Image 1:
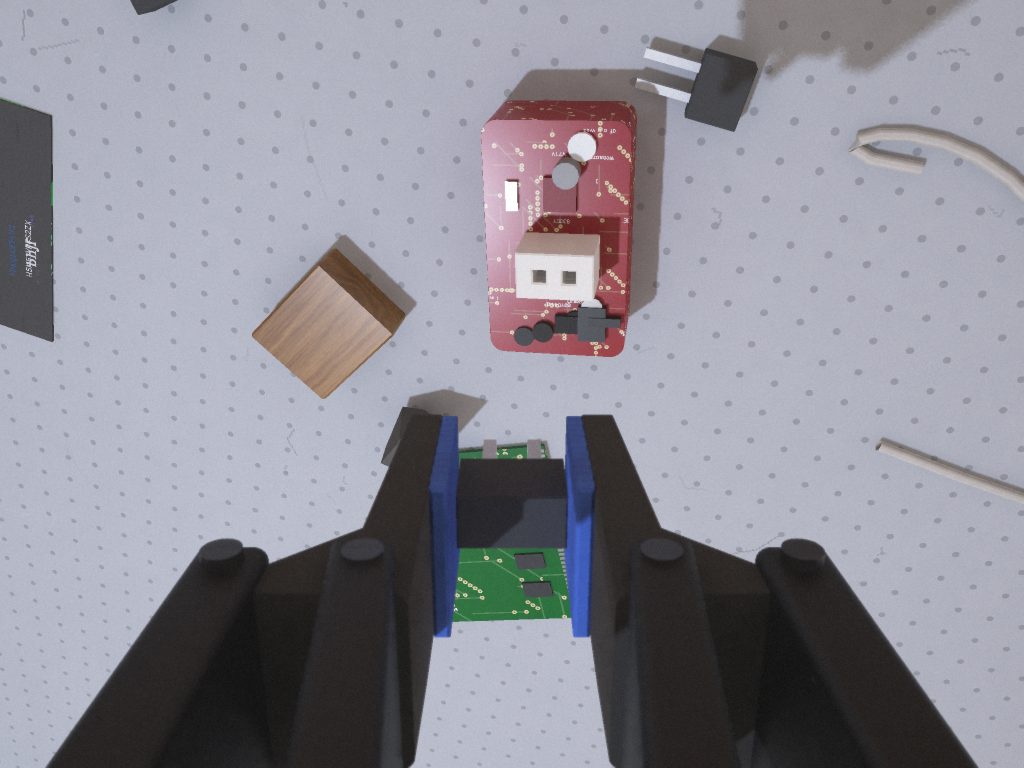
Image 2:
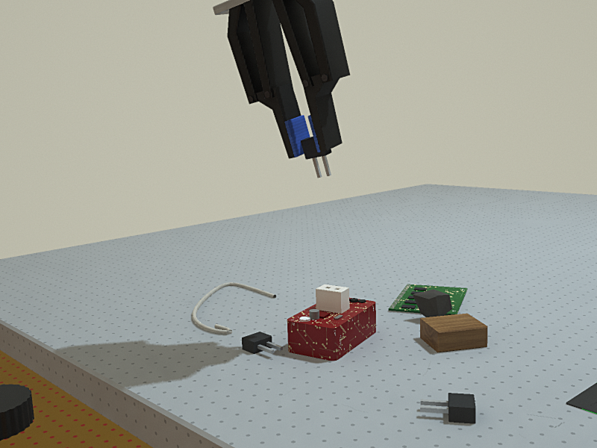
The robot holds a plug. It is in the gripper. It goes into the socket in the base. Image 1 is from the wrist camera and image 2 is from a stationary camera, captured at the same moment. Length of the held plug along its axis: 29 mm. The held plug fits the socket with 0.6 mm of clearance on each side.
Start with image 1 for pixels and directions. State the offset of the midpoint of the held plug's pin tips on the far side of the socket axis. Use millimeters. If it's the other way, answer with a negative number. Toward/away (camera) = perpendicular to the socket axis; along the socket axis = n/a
-2
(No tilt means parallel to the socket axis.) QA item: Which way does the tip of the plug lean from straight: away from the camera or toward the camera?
The tip leans 12° away from the camera.
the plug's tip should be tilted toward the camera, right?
yes
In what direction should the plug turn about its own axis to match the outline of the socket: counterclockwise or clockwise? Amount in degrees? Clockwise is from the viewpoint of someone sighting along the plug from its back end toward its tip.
Counterclockwise, 1°
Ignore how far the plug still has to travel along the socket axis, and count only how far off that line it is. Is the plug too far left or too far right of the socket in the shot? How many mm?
Right, 3 mm
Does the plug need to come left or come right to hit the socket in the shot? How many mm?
Left, 3 mm
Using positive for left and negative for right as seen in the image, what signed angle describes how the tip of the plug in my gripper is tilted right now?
7°
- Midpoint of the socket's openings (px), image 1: (554, 277)
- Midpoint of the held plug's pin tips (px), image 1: (512, 445)
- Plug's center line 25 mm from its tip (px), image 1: (512, 510)
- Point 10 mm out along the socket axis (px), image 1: (548, 292)
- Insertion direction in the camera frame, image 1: [0.18, -0.49, 0.85]
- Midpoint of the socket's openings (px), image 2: (332, 288)
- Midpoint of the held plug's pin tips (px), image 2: (324, 176)
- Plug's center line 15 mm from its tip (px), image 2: (318, 156)
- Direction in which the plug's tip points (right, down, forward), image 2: [0.27, 0.94, 0.21]
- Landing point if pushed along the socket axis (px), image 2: (327, 287)
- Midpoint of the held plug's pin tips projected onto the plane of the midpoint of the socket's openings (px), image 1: (568, 274)
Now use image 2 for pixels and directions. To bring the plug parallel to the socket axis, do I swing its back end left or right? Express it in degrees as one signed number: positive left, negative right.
-14
